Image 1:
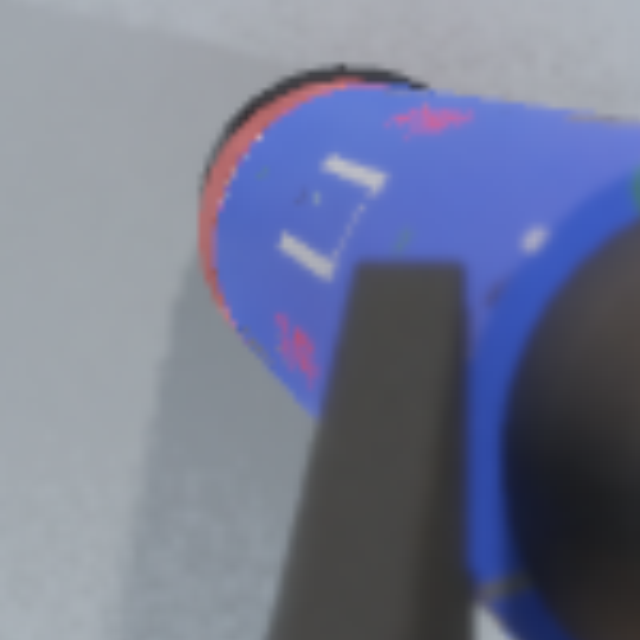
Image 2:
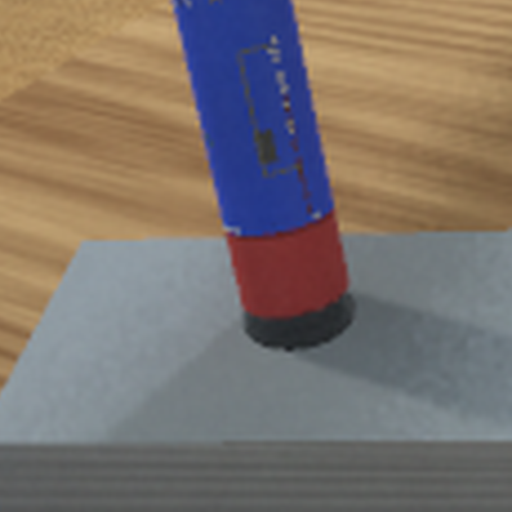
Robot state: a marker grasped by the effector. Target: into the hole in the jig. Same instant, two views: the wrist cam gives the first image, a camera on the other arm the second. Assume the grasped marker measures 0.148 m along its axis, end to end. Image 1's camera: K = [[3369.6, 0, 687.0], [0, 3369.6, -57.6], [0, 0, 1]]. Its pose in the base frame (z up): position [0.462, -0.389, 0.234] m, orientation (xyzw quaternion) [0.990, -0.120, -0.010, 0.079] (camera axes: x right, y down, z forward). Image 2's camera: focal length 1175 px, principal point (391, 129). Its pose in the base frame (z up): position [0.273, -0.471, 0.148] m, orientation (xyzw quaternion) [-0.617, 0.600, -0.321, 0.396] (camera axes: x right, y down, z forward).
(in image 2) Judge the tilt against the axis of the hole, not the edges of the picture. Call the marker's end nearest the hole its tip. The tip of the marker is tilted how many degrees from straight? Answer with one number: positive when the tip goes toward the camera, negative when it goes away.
+16°
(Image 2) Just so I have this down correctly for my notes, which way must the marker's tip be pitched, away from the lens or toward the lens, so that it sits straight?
Away
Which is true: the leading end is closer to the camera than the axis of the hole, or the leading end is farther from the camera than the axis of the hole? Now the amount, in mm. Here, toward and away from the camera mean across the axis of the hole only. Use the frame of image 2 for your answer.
0.0 mm
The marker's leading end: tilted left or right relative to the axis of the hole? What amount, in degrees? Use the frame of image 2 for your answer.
4° right
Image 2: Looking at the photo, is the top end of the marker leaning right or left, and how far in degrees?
Left, 4°
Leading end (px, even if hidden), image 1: (346, 229)
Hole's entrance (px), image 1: (351, 216)
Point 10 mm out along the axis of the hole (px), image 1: (334, 255)
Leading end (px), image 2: (296, 297)
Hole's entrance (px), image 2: (298, 313)
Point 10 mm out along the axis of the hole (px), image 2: (291, 265)
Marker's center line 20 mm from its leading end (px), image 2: (272, 185)
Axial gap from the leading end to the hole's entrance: 3.3 mm
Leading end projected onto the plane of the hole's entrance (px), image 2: (299, 313)
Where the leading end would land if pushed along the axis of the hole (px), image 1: (352, 217)
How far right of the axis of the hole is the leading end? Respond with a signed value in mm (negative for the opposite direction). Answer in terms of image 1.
0.1
